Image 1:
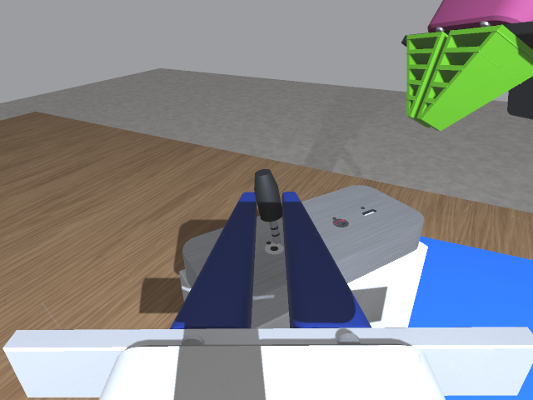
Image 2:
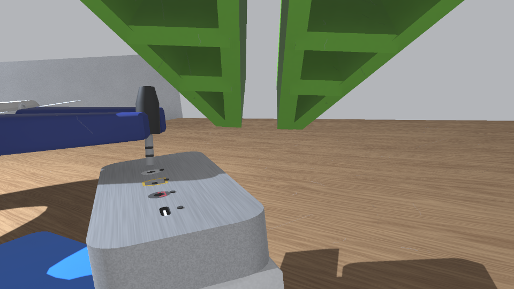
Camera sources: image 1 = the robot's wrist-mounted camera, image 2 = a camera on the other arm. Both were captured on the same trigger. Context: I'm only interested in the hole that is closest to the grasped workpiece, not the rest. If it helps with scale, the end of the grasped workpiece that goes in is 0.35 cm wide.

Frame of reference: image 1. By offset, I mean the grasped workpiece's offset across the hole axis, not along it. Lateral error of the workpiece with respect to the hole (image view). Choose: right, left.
Right

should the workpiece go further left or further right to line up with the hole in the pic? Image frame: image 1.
further left

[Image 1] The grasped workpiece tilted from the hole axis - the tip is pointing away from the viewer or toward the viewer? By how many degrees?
toward, 1°

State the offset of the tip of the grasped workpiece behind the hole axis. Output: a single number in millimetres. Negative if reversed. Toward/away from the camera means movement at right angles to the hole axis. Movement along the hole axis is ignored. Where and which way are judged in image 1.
0.7

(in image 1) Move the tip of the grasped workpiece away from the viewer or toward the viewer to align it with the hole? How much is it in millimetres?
toward, 0.7 mm

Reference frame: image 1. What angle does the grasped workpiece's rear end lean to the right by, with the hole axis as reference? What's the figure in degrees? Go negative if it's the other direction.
-10

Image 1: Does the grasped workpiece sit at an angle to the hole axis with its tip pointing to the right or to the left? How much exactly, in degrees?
right, 10°
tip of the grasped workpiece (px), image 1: (277, 242)
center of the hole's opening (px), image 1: (274, 248)
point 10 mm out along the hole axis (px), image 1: (274, 229)
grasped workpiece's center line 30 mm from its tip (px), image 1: (264, 182)
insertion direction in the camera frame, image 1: [0.01, 0.87, 0.49]
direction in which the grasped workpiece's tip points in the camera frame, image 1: [0.18, 0.87, 0.46]
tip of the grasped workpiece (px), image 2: (150, 166)
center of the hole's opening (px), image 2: (151, 172)
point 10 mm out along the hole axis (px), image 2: (147, 149)
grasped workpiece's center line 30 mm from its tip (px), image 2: (147, 97)
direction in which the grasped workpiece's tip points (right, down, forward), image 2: [0.04, 1.00, 0.02]
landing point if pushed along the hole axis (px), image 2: (151, 172)
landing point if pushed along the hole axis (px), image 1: (277, 247)

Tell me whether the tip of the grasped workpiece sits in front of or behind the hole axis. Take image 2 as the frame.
in front
